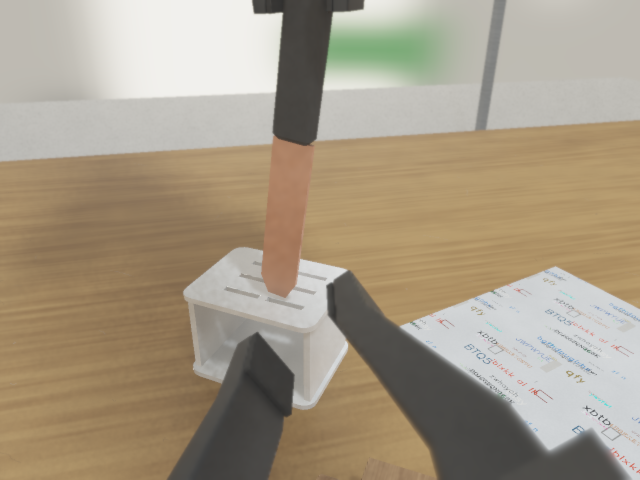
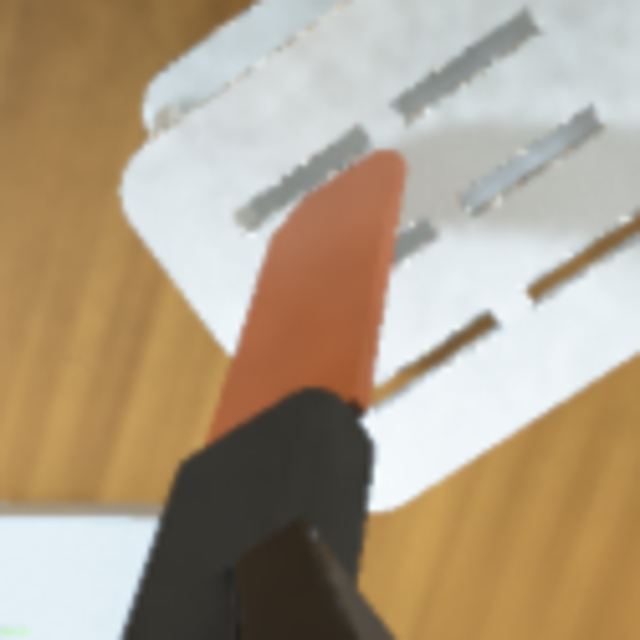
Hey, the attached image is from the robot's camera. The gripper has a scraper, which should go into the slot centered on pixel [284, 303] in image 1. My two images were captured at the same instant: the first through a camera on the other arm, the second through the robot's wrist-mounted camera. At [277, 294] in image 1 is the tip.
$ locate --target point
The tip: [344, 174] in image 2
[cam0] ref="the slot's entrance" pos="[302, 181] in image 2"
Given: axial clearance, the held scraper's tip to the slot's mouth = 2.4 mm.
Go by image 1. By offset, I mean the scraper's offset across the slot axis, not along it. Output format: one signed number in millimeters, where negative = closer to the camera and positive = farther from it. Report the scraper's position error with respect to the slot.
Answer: 3
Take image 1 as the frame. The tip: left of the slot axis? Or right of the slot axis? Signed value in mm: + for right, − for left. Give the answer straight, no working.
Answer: -3
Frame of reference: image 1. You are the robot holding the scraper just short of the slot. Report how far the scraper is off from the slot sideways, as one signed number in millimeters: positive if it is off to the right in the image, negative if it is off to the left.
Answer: -3 mm
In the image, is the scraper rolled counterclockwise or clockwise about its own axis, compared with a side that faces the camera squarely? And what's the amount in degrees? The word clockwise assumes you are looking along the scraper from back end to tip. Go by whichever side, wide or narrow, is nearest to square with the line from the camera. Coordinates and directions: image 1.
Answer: 24 degrees clockwise
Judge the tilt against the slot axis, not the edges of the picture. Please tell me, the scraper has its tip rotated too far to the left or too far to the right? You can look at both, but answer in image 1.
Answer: Too far to the left.
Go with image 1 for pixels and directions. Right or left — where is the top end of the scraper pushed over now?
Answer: It is pushed over to the right.
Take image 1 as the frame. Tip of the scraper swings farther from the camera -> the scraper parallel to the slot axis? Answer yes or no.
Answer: no
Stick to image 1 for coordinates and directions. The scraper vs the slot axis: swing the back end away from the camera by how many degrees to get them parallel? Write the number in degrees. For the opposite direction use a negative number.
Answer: 3
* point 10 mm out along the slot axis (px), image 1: [284, 283]
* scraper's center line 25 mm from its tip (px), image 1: [282, 244]
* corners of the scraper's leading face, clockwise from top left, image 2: [310, 192], [374, 150], [379, 157], [315, 198]
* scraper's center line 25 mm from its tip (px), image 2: [324, 257]
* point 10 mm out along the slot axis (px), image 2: [303, 205]
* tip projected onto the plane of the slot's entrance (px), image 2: [343, 169]
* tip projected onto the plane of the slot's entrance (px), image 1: [277, 299]
